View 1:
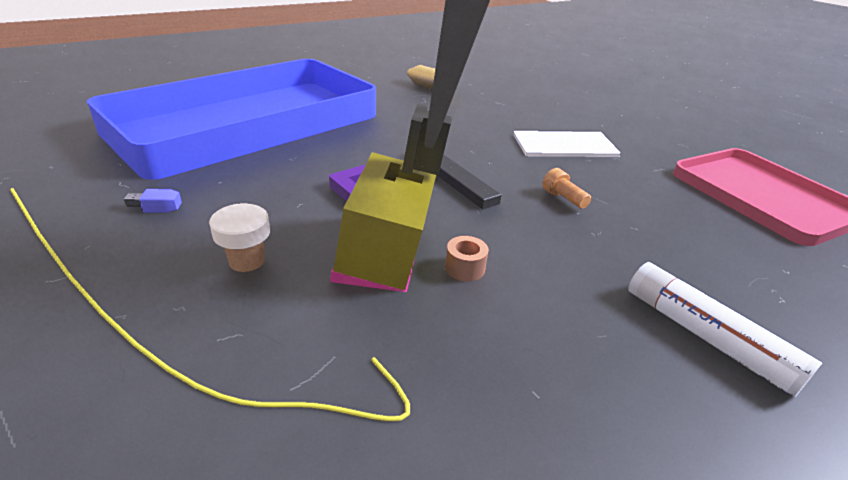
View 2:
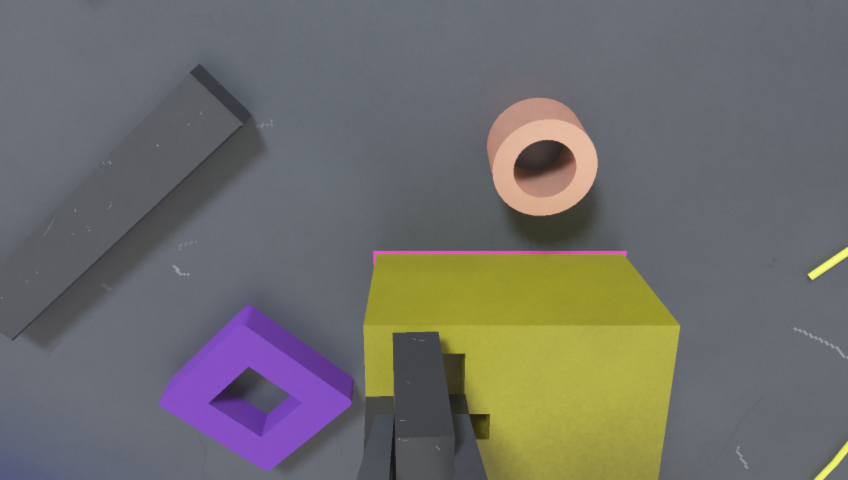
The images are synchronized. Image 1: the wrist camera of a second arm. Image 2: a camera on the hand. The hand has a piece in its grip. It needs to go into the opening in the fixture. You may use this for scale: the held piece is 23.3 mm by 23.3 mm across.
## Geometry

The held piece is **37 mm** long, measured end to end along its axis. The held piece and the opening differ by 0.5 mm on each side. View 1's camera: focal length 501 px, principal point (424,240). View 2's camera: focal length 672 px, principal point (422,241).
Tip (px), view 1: (421,167)
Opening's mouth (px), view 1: (405,174)
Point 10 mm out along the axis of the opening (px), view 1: (408,161)
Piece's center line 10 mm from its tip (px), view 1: (424,154)
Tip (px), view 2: (415,376)
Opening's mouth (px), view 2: (441,397)
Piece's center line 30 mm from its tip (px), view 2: (422,464)
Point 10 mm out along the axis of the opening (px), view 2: (442,421)
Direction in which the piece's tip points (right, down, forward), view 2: [-0.05, -0.37, 0.93]
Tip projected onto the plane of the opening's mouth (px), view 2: (415,364)
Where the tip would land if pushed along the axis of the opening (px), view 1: (420,174)

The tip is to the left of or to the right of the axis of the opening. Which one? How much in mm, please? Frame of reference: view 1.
Right, 9.3 mm

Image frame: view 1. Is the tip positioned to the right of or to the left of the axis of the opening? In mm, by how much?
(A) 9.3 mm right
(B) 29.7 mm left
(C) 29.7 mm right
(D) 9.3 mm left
A

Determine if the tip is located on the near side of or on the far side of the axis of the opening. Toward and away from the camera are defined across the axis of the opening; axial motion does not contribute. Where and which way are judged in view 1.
Far side

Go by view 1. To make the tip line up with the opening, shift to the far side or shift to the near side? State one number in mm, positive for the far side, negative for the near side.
-5.8

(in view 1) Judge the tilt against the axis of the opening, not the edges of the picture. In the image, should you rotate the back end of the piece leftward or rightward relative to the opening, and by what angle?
Rightward, 2°

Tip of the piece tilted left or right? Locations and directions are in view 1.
Right

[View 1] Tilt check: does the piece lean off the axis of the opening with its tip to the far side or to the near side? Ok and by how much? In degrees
Far side, 3°

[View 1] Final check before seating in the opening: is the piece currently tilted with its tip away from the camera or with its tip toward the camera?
It is tilted with its tip 3° away from the camera.

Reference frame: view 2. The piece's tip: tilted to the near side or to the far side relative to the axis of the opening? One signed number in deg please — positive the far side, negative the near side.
-2

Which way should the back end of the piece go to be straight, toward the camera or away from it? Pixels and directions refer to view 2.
Toward the camera, by 2°.
